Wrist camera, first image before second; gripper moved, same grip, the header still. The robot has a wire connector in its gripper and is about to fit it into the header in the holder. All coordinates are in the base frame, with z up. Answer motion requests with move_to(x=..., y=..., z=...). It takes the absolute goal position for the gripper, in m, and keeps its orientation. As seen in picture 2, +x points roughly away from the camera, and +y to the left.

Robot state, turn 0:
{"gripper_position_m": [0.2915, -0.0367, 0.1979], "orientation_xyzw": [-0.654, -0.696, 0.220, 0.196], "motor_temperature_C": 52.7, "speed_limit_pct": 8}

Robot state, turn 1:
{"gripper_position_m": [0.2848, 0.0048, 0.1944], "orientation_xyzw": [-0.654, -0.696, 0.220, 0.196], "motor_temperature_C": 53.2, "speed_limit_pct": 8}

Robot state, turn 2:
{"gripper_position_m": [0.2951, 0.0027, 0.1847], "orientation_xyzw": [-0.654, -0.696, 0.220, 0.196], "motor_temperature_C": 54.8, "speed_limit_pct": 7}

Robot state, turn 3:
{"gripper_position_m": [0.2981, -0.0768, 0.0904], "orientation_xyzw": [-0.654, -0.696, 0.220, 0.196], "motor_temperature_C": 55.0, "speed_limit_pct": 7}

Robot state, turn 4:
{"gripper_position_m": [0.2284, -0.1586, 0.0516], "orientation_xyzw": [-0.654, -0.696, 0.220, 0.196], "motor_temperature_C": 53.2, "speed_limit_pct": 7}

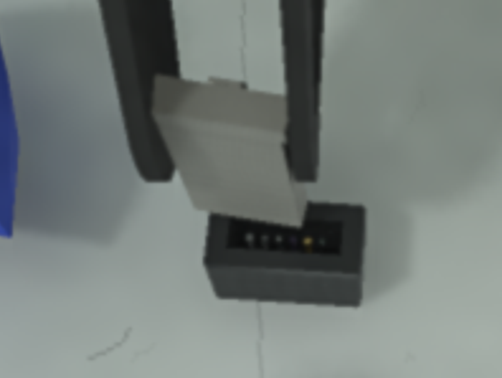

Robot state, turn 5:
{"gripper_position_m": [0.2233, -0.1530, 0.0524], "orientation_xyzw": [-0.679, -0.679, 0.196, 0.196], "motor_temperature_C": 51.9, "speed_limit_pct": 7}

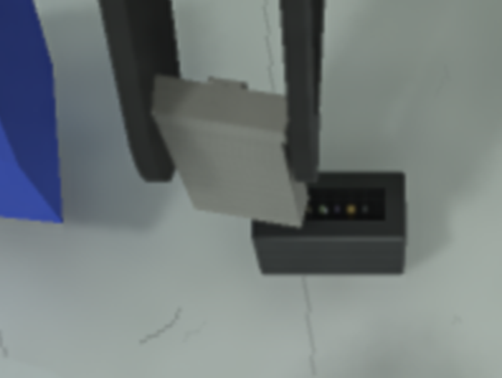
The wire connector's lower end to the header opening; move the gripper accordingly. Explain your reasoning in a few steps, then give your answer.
Now at [0.2233, -0.1530, 0.0524]
Move by [0.0012, -0.0106, -0.0018]
x: 0.2233 + 0.0012 = 0.2245
y: -0.1530 - 0.0106 = -0.1636
z: 0.0524 - 0.0018 = 0.0506
Answer: move_to(x=0.2245, y=-0.1636, z=0.0506)

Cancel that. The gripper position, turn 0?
[0.2915, -0.0367, 0.1979]

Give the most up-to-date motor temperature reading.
51.9 C
